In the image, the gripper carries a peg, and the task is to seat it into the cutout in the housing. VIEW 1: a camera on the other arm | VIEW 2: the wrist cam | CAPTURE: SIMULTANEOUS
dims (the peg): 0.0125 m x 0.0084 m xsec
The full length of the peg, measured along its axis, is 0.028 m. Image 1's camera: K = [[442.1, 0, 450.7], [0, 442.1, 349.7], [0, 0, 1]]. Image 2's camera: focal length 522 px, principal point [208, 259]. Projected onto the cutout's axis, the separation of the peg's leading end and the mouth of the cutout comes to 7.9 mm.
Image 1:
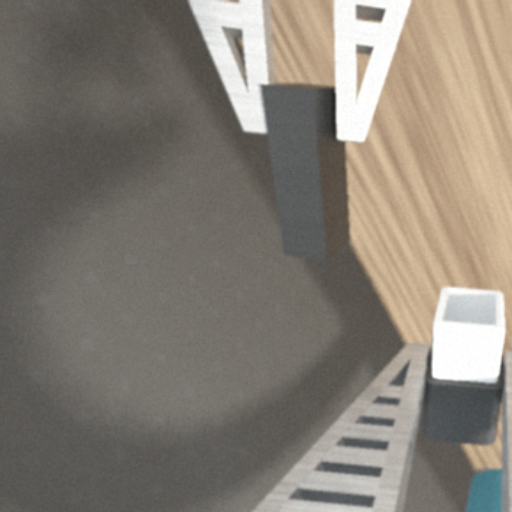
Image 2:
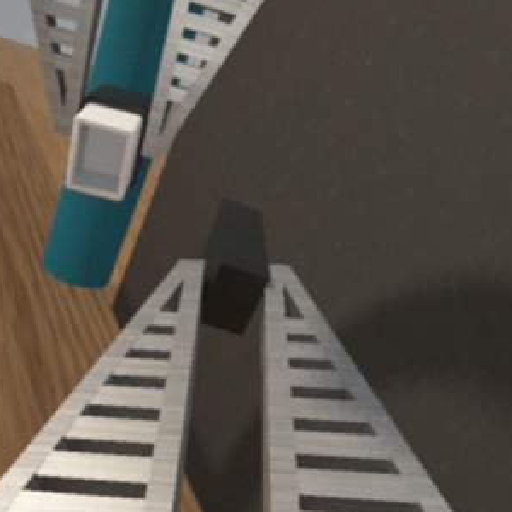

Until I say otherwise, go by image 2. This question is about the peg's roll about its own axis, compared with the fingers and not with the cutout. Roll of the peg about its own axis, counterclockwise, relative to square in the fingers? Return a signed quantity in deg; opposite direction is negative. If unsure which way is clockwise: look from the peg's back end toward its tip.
-19
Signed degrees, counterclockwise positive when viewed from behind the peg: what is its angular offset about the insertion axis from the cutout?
-5
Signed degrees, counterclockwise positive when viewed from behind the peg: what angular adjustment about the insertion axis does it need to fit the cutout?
+5
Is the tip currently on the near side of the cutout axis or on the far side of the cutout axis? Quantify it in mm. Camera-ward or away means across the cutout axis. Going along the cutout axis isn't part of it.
4.5 mm to the far side
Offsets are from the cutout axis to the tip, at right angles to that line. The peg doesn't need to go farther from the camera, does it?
No, it doesn't.
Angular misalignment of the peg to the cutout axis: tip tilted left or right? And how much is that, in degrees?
1° right
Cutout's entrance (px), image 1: [471, 306]
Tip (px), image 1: [319, 247]
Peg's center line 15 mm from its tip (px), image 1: [311, 167]
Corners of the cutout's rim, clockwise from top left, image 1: [448, 289], [496, 293], [497, 325], [441, 321]
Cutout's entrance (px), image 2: [98, 160]
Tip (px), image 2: [231, 229]
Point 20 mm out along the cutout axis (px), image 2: [76, 196]
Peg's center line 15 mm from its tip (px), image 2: [232, 264]
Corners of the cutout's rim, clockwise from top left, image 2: [80, 122], [128, 135], [116, 196], [71, 184]
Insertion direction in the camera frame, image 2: [0.02, -0.49, 0.87]
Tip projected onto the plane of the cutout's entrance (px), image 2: [231, 214]
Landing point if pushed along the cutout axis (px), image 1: [323, 283]
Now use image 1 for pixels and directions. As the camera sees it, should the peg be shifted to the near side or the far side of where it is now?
the near side
